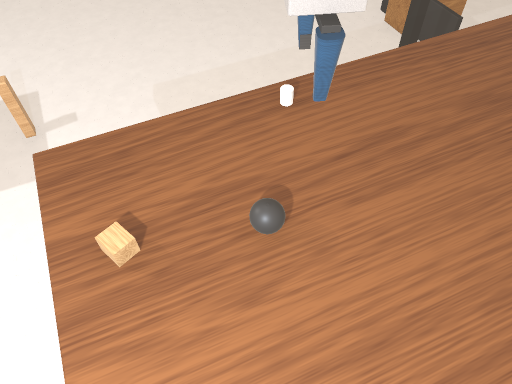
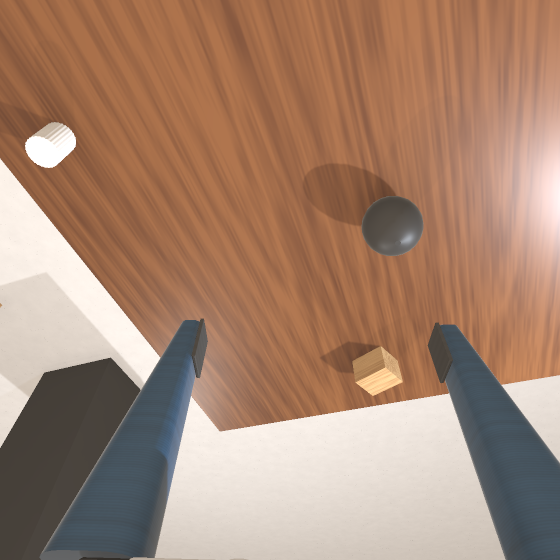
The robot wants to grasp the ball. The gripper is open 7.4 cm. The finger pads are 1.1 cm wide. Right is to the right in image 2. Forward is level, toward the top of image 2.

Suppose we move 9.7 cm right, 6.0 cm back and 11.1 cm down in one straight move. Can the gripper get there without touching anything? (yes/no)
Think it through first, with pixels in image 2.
Path of the gripper's tip: (318, 331) to (458, 271)
Height above the table: 16.1 cm to 5.1 cm
Nothing is in the way.
Answer: yes

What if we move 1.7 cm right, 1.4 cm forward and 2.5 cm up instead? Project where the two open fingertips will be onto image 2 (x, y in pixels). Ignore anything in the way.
(247, 364) and (535, 370)

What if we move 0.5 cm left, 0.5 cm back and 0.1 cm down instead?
(192, 338) and (411, 342)

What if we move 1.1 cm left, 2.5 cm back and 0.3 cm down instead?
(187, 368) and (384, 372)

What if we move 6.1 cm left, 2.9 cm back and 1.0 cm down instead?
(66, 359) and (251, 362)
